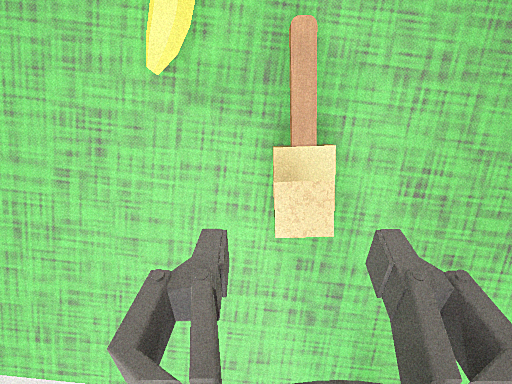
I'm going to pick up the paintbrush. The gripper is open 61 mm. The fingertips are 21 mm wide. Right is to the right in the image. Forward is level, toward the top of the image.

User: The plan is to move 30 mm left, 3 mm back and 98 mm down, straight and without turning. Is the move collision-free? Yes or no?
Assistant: Yes

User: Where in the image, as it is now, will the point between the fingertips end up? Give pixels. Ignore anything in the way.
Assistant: (240, 198)

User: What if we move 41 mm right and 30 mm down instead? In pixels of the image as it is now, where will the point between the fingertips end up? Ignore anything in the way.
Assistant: (370, 224)

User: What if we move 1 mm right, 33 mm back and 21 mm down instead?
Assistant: (294, 290)

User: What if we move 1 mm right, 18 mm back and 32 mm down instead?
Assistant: (292, 254)

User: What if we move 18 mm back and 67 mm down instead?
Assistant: (285, 232)
